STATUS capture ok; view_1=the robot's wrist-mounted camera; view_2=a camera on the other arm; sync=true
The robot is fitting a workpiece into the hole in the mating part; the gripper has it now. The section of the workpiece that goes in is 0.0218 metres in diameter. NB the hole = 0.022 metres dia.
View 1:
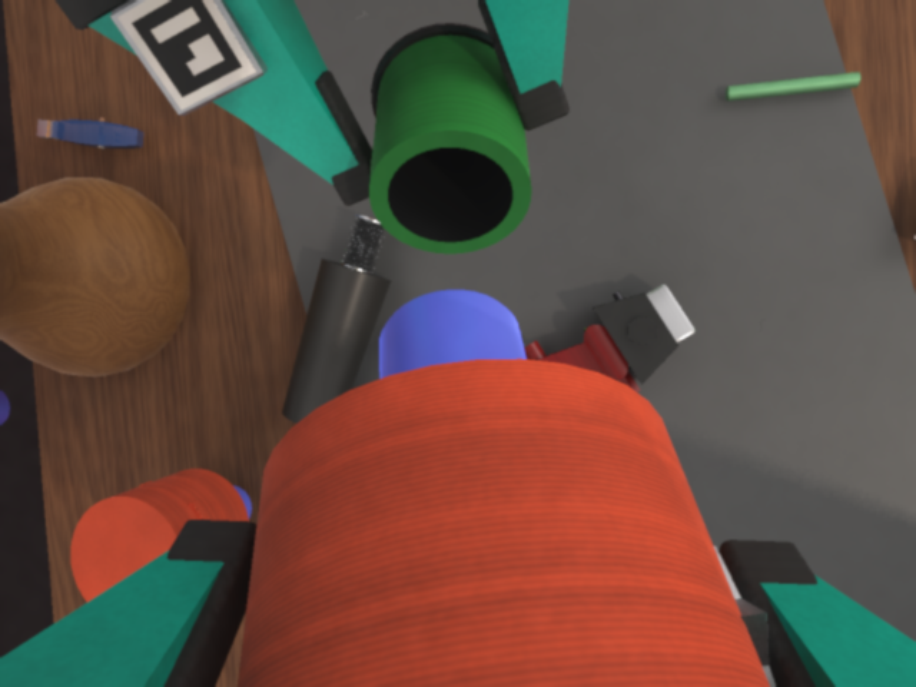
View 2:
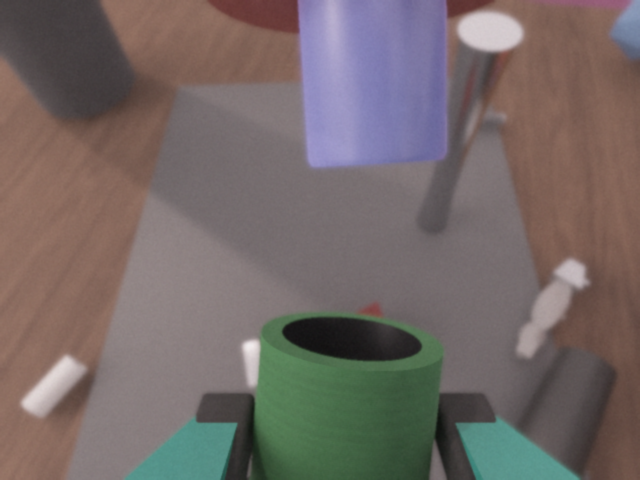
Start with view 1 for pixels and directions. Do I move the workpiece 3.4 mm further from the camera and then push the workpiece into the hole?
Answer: No. That move goes the wrong way. Swing the workpiece's tail end 5.3 deg to the left and 8.4 deg further from the camera, pivoting on its tip. Shift the workpiece 3.4 mm nearer to the camera. Then push it straight in.
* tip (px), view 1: [449, 339]
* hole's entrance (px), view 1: [450, 198]
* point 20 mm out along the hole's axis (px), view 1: [451, 287]
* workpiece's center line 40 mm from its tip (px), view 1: [484, 601]
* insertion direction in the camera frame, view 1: [-0.01, -0.83, 0.56]
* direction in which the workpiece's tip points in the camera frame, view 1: [-0.11, -0.73, 0.67]
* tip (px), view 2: [376, 163]
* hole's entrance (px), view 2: [351, 335]
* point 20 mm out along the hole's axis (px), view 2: [363, 209]
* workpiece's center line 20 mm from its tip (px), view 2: [371, 29]
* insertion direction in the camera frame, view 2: [-0.09, 0.99, 0.08]
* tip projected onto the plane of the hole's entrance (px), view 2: [360, 330]
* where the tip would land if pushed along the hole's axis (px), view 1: [448, 213]

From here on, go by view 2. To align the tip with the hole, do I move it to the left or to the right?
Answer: left

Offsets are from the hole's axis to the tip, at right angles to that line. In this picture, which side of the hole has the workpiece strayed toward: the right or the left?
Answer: It has strayed toward the right.
